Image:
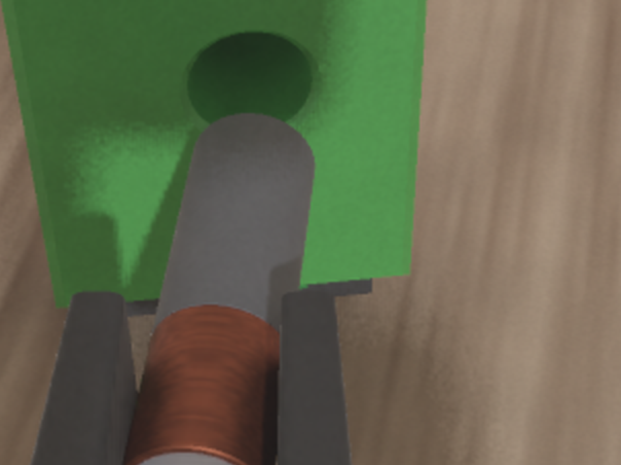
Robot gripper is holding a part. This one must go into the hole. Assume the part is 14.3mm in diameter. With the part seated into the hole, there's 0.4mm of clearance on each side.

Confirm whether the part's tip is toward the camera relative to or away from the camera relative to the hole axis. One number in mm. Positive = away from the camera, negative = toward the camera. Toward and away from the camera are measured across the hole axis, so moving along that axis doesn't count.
2.3

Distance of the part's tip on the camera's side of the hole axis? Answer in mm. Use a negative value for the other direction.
-2.3

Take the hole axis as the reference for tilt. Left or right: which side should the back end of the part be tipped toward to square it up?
Right

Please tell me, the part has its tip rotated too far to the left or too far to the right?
Too far to the right.

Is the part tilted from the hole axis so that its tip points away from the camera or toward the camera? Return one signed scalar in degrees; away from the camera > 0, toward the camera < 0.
3
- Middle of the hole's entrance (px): (250, 89)
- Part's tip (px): (254, 161)
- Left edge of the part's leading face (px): (194, 163)
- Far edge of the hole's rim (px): (258, 137)
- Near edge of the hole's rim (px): (242, 37)
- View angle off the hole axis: 38 degrees
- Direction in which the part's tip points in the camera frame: [0.08, -0.71, 0.70]

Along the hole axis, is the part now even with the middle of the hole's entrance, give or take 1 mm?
No
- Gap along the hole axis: 10.4 mm
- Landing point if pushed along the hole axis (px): (245, 105)
